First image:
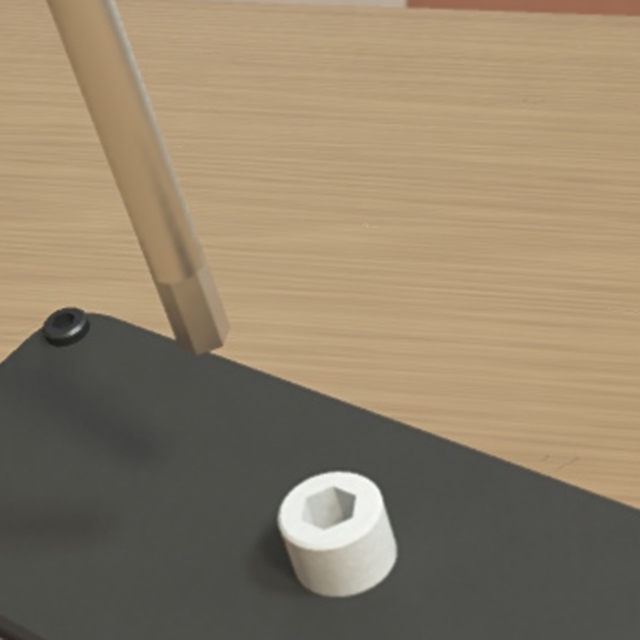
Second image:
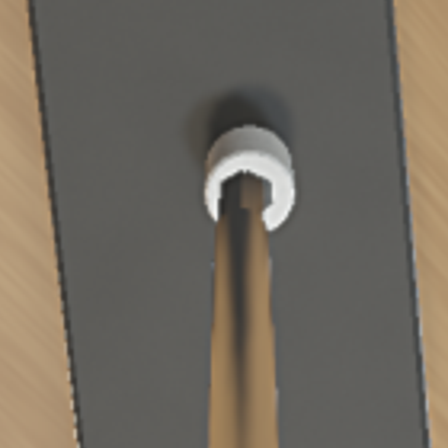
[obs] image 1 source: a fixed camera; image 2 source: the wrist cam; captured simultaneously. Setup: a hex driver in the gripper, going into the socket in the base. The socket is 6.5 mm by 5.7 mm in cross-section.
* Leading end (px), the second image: x=240, y=192
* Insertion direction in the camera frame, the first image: [0.32, 0.73, 0.61]
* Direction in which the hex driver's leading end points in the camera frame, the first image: [0.32, 0.73, 0.60]
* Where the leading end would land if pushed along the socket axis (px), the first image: x=256, y=479
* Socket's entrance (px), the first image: x=328, y=507
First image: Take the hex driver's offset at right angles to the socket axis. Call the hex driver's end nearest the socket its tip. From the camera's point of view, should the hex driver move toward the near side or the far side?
Toward the near side.
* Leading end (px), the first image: x=205, y=339
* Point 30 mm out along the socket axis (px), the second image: x=252, y=320
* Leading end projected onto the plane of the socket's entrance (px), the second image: x=240, y=118
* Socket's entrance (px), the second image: x=249, y=194
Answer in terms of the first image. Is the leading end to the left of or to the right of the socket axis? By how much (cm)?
0.6 cm left
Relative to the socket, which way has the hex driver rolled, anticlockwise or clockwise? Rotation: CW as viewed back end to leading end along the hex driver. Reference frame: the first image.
Clockwise
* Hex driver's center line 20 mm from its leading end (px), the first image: x=148, y=185
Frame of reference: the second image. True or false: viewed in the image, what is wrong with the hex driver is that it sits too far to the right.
False
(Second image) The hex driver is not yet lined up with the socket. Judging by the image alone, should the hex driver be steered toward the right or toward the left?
Toward the right
